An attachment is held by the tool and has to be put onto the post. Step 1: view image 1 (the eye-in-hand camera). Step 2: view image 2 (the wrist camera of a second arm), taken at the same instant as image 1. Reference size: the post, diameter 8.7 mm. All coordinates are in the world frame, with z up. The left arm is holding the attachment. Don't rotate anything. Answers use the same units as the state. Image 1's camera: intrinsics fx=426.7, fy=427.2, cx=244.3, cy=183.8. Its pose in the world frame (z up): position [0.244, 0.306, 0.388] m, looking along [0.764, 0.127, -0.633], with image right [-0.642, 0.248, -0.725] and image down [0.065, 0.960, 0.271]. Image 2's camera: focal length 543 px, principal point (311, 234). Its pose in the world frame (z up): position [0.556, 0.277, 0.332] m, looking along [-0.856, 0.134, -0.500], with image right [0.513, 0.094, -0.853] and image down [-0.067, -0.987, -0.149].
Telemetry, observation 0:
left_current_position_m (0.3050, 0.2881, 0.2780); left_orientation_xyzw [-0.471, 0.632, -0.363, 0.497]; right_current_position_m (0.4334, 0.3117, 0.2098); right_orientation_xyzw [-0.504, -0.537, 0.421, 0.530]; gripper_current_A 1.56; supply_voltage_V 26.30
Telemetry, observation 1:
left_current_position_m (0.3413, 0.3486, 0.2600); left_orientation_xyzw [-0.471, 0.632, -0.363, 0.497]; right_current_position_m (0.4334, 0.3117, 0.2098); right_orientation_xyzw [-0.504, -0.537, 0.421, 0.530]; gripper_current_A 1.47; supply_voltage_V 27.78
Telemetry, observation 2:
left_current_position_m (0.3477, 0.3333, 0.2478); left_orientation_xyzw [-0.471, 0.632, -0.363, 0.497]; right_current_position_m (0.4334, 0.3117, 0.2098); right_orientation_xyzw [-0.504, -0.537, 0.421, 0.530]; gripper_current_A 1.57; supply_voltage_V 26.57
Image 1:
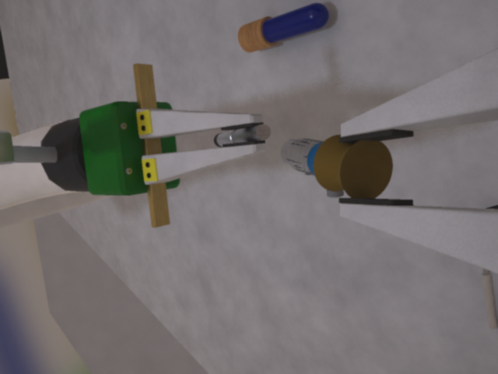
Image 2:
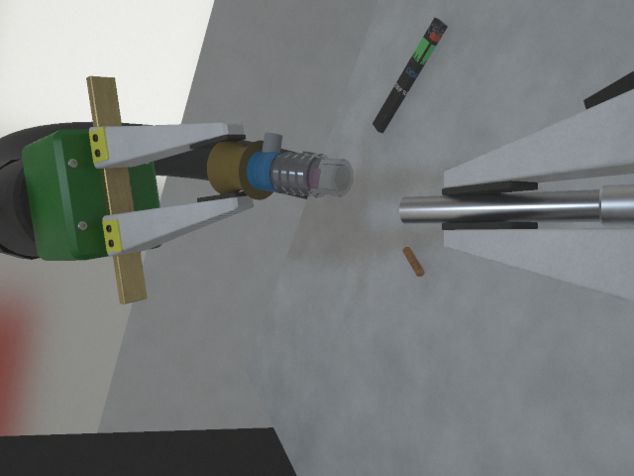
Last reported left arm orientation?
[-0.471, 0.632, -0.363, 0.497]

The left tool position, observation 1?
(0.3413, 0.3486, 0.2600)

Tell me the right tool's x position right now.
0.4334 m

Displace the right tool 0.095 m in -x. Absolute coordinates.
(0.3384, 0.3117, 0.2098)
